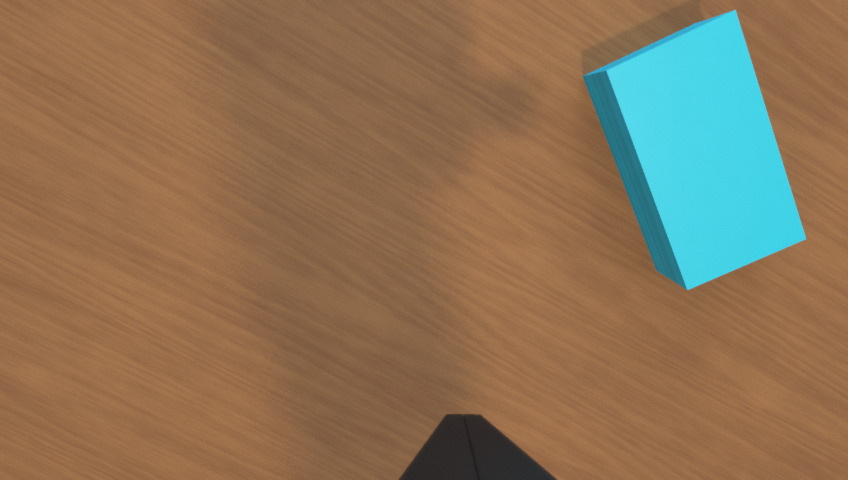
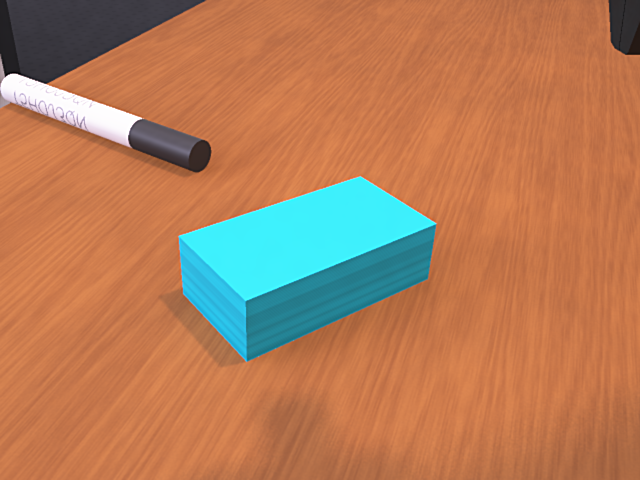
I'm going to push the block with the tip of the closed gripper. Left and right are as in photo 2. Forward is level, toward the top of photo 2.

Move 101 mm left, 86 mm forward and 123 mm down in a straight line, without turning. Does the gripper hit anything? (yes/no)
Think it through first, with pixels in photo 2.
Path of the gripper's tip: (628, 51) to (198, 281)
Height above the table: 120 mm to -3 mm
After 141 mm, a finger hits the block at (247, 251).
Answer: yes
